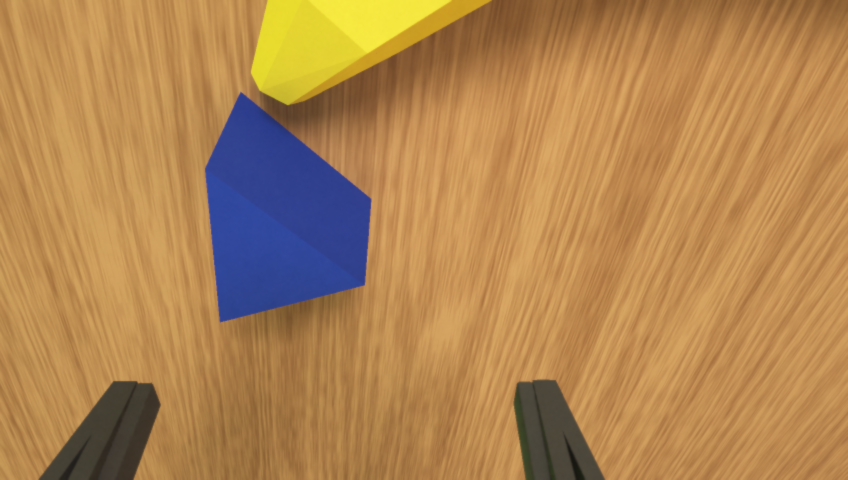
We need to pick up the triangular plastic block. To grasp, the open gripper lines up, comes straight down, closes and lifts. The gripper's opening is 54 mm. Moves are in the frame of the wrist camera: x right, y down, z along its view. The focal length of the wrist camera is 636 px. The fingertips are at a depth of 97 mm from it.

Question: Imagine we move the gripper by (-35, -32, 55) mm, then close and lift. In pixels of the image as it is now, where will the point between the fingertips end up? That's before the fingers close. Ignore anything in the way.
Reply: (221, 201)

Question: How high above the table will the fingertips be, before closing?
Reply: 9 mm

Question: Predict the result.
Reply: A finger hits the triangular plastic block on the way in.
